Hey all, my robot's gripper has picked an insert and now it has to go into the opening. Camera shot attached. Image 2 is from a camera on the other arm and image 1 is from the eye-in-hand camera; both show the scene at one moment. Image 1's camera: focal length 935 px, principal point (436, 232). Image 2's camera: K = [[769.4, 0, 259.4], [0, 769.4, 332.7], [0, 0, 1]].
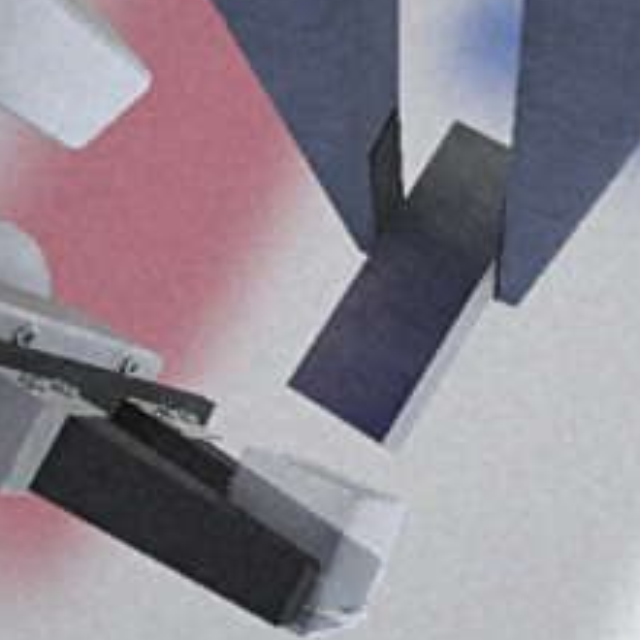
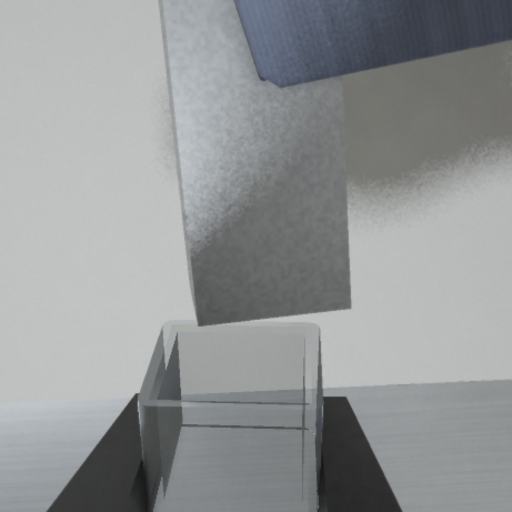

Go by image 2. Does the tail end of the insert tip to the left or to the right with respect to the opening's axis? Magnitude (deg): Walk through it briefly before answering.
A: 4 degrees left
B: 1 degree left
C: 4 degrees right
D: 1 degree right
Tip at (264, 297)
30 mm back along its center line: (246, 67)
If it were straight, that would be at (264, 70)
The difference has a component of 17.6 px to the left
At about 8.17 px/mm, that's 17.6 / 8.17 = 2.2 mm
Its tail end leans asin(2.2 / 30) = 4° that way, so its tip points to the right
Final answer: A

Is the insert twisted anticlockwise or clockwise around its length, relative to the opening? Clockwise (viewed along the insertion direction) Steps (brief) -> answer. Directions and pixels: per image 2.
Across its tip, its midline runs from (193, 305) to (334, 289)
Matched to the opening, that would run from (194, 301) to (335, 292)
So it's rolled about 11° anticlockwise
Final answer: anticlockwise

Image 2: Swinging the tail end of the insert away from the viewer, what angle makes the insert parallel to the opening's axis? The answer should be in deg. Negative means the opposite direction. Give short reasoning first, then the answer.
If it were straight, the insert would be seen about 65° from end-on
It's seen about 74° from end-on
Its tail end leans 74 - 65 = 9° away from the viewer, so its tip points toward the viewer
Final answer: -9

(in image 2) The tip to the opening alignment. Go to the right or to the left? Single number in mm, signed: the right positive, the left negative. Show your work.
Tip at (264, 297), opening at (235, 360)
Gap along the axis ≈ 10.0 mm
Pushed straight in, it lands at (264, 359)
Its miss has a component of 28.4 px to the right
Scale that way ≈ 6.95 px/mm
Offset = 28.4 / 6.95 = 4.1 mm
Final answer: -4.1

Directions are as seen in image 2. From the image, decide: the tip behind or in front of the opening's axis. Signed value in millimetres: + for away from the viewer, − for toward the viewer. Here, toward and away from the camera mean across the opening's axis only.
0.2
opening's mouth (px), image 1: (329, 475)
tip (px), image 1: (343, 420)
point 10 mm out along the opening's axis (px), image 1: (350, 422)
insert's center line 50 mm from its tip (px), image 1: (485, 191)
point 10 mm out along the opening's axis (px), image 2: (234, 297)
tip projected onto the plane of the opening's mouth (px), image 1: (322, 474)

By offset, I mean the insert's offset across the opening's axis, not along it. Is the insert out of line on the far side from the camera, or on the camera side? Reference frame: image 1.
On the camera side, 3.9 mm.

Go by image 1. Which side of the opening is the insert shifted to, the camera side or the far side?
The camera side, 3.9 mm.

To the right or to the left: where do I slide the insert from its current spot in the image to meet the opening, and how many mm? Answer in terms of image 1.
To the right, 1.2 mm

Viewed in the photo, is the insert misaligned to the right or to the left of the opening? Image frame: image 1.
Left
